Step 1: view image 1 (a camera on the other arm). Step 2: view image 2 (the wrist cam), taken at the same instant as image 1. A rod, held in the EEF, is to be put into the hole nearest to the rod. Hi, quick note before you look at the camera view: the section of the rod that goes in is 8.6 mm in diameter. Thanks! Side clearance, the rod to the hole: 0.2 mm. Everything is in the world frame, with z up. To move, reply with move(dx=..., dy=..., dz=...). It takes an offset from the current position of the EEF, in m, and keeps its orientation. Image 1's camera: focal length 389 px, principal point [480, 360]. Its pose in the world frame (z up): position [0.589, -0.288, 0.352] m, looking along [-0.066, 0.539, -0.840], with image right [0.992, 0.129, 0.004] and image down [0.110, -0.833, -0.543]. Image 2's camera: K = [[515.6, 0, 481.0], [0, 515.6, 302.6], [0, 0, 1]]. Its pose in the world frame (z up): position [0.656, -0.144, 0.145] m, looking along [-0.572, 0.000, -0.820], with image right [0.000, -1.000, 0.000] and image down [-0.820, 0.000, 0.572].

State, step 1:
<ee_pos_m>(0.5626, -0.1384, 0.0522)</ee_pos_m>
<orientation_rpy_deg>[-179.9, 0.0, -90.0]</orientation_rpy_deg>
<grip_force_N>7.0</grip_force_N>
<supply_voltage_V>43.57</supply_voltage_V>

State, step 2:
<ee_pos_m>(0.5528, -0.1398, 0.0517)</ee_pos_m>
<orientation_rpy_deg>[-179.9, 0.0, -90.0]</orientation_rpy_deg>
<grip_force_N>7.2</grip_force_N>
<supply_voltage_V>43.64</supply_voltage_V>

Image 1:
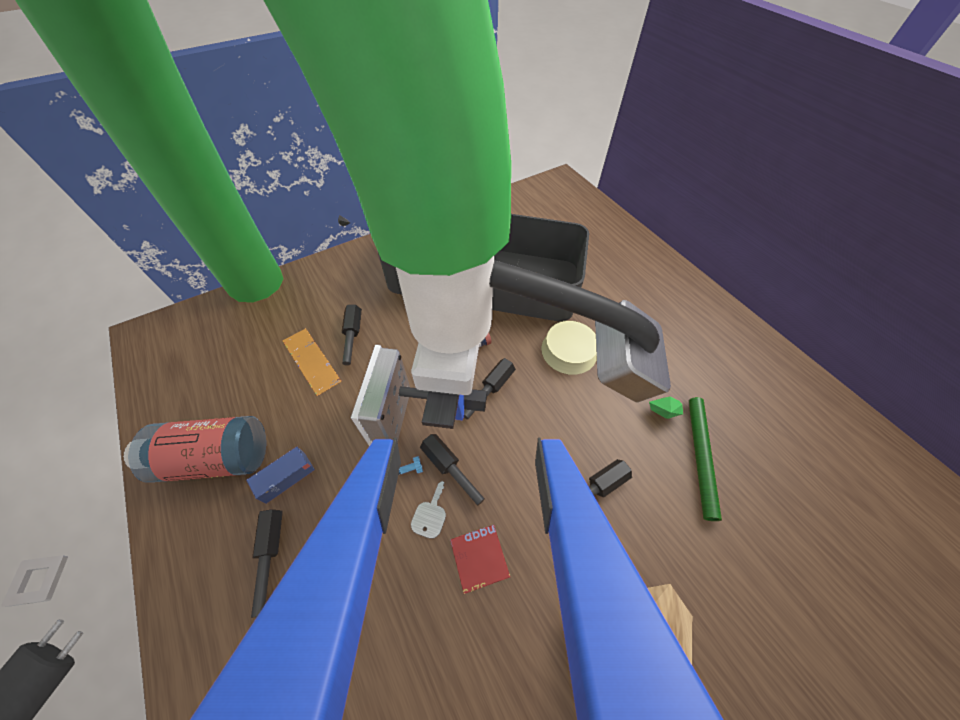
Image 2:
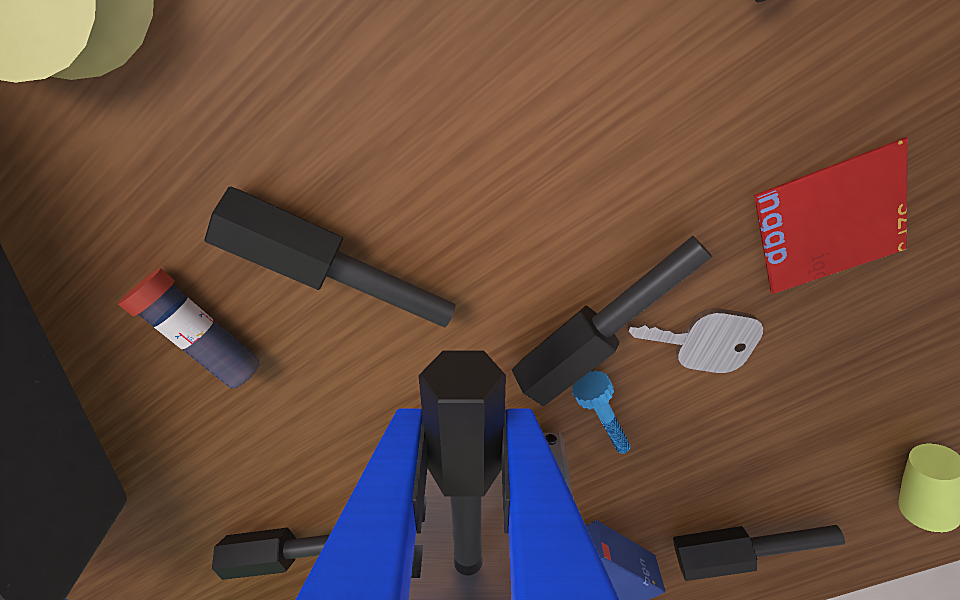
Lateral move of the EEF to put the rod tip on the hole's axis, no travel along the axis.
move(dx=0.0000, dy=-0.0001, dz=0.0000)

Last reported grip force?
7.2 N

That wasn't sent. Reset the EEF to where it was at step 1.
move(dx=0.0098, dy=0.0014, dz=0.0005)

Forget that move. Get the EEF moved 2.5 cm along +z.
move(dx=0.0000, dy=0.0000, dz=0.0250)
